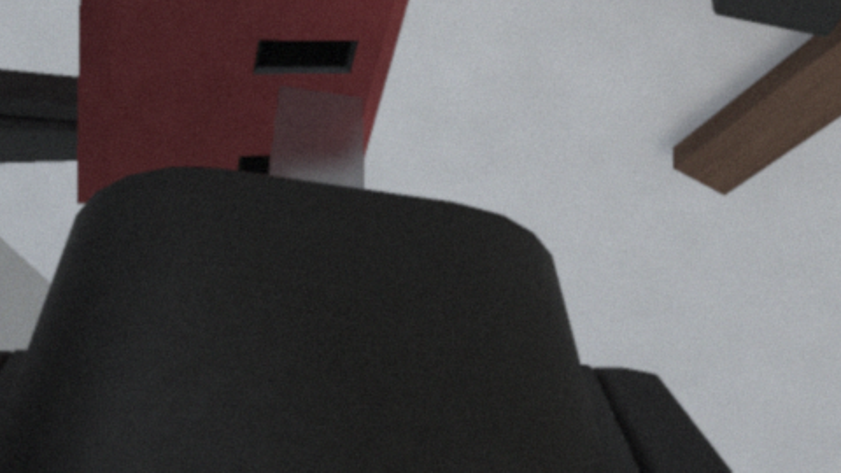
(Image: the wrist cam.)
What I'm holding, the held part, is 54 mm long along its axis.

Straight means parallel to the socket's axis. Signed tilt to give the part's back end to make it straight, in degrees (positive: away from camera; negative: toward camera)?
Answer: +3°

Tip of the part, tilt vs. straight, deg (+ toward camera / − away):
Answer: -3°

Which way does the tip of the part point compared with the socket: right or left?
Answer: Right

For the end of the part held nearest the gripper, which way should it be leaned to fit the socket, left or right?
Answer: right
